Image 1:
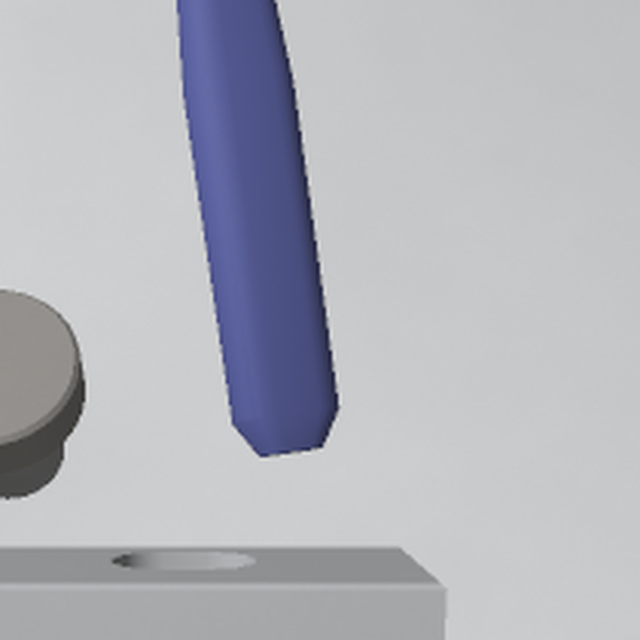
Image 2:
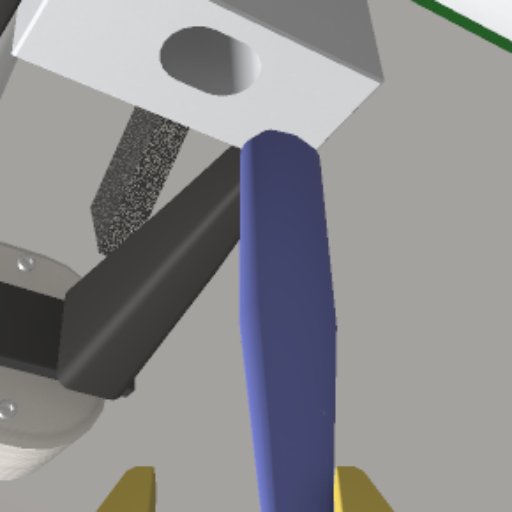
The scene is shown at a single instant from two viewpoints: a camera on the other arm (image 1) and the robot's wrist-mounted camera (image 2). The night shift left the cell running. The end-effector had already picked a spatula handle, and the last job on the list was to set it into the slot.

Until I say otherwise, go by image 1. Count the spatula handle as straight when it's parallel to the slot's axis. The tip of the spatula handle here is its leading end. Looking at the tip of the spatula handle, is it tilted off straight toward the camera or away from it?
Toward
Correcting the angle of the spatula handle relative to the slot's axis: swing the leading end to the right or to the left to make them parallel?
left
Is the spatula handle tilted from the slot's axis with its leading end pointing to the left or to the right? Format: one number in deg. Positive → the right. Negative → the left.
9.2
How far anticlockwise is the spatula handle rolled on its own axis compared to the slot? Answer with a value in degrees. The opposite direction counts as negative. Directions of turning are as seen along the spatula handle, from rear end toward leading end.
17.2
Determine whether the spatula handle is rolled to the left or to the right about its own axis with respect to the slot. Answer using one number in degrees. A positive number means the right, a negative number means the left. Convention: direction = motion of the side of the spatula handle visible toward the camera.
17.2
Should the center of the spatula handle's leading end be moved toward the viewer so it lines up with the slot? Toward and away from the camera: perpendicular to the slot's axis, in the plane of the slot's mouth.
yes
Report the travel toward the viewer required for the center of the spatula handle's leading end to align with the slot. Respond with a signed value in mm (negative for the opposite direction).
1
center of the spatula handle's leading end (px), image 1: (291, 452)
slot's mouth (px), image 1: (184, 560)
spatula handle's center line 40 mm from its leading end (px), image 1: (237, 79)
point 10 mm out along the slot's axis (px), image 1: (184, 471)
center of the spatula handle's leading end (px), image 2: (279, 143)
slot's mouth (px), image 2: (210, 62)
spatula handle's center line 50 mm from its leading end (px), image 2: (291, 390)
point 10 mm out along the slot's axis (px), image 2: (213, 106)
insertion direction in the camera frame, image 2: [-0.06, -0.78, 0.62]
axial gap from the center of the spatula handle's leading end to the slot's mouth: 12 mm
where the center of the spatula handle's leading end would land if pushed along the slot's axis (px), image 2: (273, 90)
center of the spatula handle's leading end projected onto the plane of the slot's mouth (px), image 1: (288, 560)
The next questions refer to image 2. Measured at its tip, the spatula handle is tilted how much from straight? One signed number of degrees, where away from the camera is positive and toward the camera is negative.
+11.3°
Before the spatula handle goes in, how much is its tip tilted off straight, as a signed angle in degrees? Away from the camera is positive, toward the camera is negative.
+11.3°
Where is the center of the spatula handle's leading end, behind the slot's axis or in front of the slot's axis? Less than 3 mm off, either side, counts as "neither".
behind
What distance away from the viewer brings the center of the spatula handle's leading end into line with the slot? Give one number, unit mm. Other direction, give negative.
-7
